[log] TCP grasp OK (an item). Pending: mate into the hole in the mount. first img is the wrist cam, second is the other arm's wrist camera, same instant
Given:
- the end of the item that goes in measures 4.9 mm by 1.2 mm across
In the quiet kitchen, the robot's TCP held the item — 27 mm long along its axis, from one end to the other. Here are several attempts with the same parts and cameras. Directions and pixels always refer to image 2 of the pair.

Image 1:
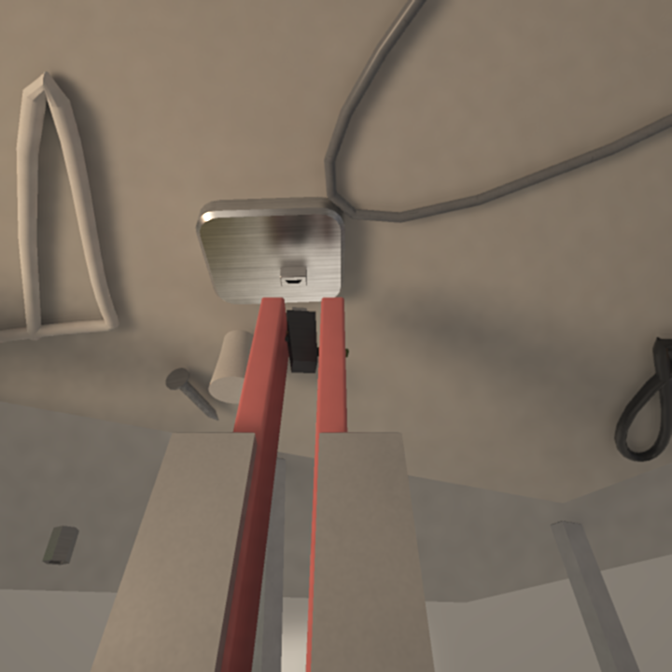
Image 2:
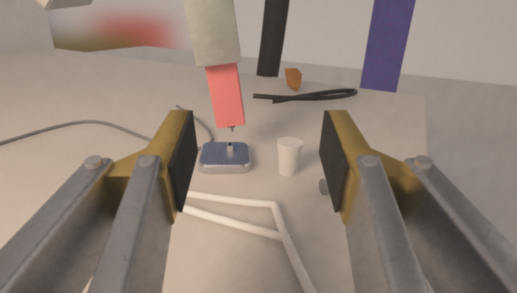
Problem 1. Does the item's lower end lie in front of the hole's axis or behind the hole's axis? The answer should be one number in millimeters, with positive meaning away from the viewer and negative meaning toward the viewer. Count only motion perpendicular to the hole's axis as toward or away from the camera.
+1.7
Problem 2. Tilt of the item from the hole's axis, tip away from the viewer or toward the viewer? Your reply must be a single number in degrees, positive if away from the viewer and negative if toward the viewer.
-3.9
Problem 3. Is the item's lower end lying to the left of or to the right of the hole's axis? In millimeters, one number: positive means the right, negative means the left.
+2.1
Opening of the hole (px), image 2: (230, 144)
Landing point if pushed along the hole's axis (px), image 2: (232, 143)
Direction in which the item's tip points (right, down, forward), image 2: [0.10, 0.93, 0.34]

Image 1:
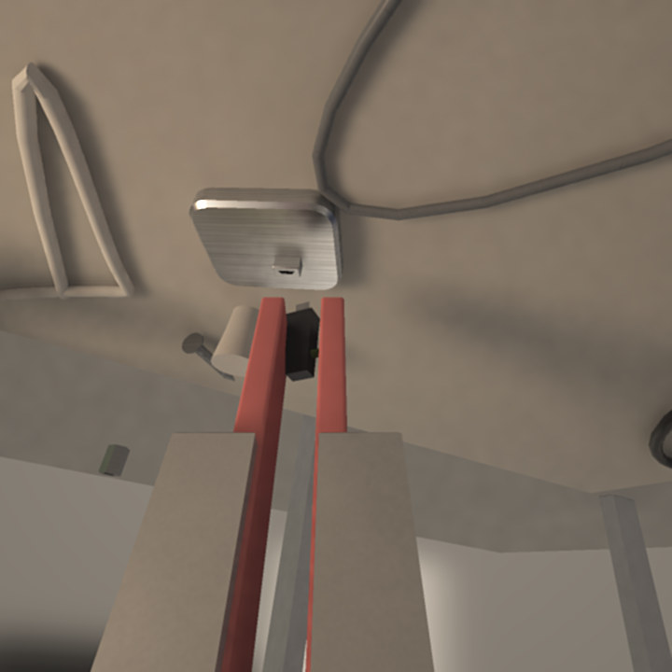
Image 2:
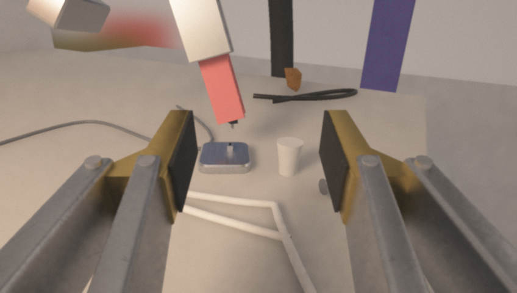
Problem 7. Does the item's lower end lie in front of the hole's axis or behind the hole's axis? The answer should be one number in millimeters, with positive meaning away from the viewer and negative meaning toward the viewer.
+7.4
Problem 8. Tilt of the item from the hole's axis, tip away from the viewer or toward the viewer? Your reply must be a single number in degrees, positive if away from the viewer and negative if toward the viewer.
-6.4
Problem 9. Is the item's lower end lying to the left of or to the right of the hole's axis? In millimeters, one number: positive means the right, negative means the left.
+2.0
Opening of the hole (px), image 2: (230, 144)
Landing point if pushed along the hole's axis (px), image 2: (232, 140)
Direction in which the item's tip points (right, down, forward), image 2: [-0.01, 0.96, 0.30]

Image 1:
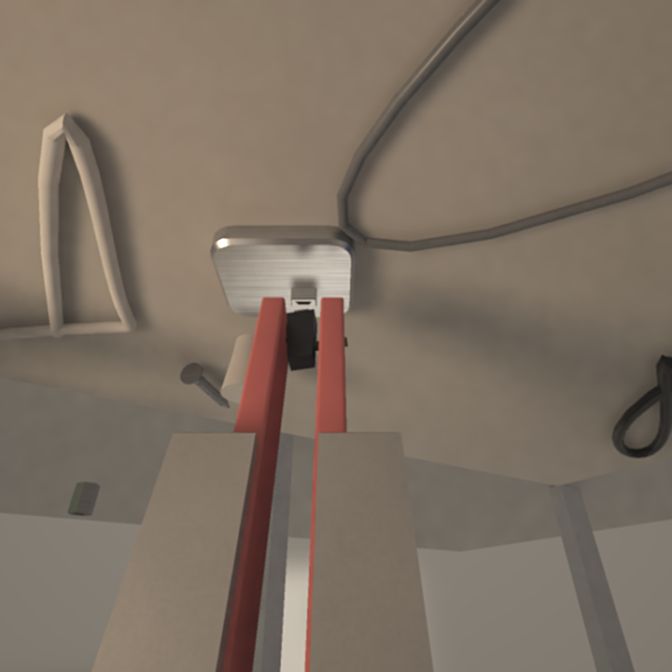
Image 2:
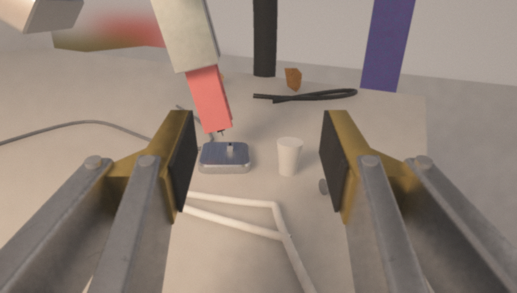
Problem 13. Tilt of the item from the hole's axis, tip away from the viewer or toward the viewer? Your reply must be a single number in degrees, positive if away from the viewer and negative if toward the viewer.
-4.0
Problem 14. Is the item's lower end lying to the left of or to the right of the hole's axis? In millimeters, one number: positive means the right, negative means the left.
-6.0
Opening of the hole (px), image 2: (230, 144)
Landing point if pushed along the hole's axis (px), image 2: (223, 144)
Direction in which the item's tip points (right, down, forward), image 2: [0.30, 0.89, 0.35]
